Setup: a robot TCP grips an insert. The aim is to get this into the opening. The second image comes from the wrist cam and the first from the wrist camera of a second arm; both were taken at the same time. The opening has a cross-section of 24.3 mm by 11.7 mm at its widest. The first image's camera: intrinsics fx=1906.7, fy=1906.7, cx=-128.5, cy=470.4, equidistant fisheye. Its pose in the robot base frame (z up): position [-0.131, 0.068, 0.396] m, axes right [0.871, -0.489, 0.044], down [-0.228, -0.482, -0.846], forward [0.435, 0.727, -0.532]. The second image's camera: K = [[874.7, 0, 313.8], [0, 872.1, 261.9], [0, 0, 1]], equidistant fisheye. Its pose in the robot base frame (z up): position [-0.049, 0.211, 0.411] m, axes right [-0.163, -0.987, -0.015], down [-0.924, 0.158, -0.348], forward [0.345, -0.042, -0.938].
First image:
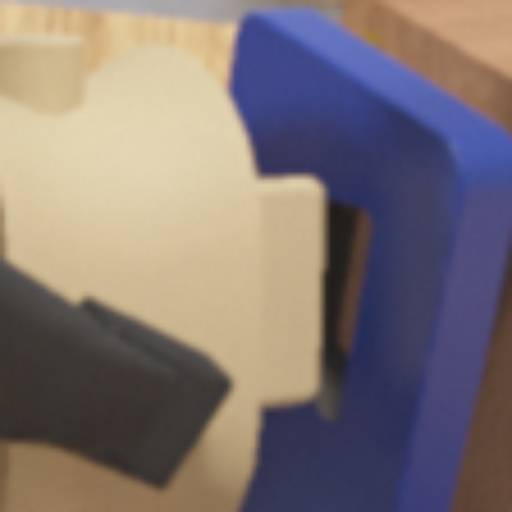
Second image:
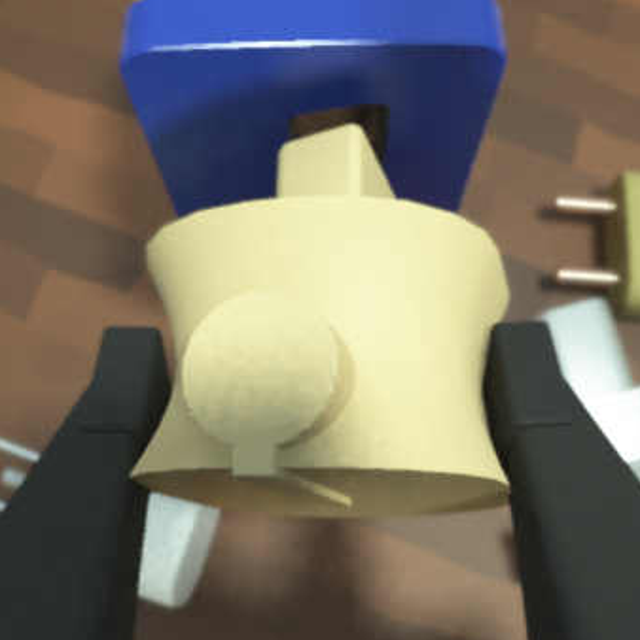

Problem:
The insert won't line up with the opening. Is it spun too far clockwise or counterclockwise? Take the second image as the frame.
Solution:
It's spun 16° too far counterclockwise.
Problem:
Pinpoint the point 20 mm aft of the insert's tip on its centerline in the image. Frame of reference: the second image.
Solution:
[337, 318]
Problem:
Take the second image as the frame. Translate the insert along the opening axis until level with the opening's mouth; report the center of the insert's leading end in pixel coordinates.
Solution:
[338, 142]
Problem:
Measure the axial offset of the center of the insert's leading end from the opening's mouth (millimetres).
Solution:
4.3
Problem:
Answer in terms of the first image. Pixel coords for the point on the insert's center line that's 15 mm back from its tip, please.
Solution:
[170, 294]
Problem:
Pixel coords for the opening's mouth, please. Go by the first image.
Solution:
[322, 298]
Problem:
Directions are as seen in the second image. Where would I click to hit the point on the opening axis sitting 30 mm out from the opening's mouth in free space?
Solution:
[343, 369]
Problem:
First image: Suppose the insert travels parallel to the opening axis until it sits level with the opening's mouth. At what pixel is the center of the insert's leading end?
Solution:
[326, 278]
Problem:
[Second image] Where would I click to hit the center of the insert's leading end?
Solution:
[339, 172]
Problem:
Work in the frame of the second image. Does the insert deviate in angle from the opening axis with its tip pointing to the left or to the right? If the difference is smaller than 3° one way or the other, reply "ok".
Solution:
ok
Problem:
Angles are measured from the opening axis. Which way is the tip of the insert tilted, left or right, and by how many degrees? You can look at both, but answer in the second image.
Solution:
Right, 2 degrees
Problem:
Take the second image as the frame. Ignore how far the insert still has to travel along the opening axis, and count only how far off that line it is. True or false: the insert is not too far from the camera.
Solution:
True
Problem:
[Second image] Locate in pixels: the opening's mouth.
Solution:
[337, 151]
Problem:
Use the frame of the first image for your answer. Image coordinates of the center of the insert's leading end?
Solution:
[293, 282]
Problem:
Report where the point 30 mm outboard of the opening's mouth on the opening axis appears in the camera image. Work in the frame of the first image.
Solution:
[77, 331]
